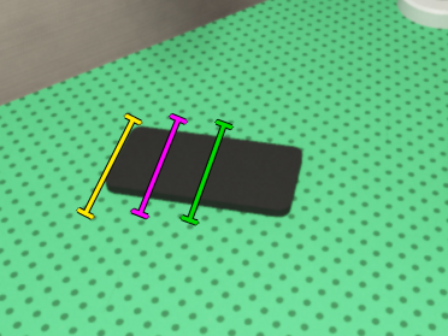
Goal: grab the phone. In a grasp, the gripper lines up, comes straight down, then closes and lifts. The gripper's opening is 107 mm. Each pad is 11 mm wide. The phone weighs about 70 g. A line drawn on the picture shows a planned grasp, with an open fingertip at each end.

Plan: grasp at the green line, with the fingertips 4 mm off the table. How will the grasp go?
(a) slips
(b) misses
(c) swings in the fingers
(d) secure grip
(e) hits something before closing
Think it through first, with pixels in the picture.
Open fingertips: (189, 220) and (224, 124)
Way in: clear.
The fingers overlap it by 4 mm from their tips.
Width at the pads: 69 mm
Once gripped, the pads press on it head-on.
Weight: about 70 g
Center of mass: (206, 169), 1 mm horizontally from the middle of where it's gripped
The pads can hold that.
Answer: d
